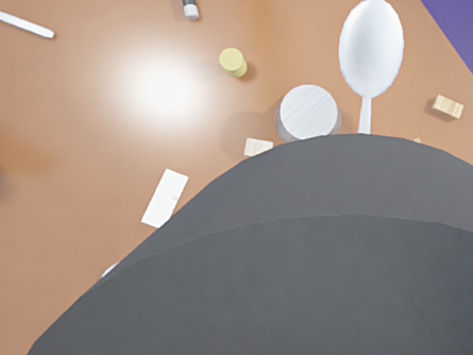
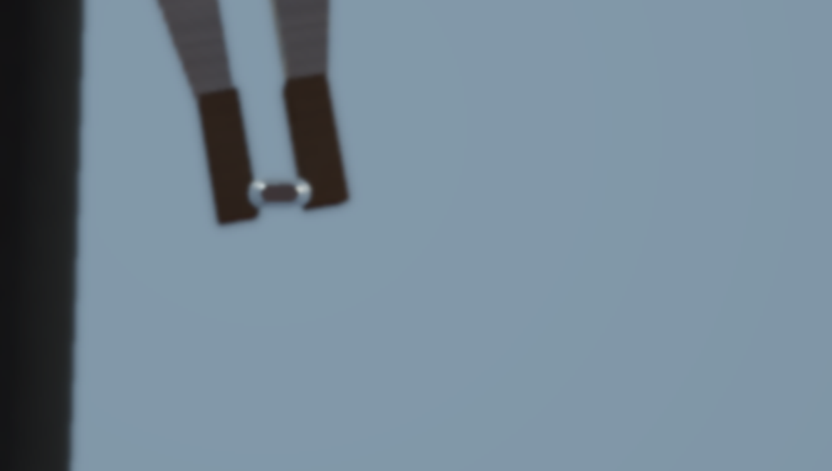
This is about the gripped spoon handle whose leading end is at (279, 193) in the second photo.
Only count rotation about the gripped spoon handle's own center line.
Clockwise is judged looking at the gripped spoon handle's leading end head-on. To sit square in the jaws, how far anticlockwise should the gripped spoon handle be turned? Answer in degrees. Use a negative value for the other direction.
8
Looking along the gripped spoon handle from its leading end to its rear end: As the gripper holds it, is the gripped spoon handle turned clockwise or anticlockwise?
clockwise
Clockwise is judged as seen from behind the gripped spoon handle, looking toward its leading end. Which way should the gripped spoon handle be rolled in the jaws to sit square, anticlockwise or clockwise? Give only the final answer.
clockwise
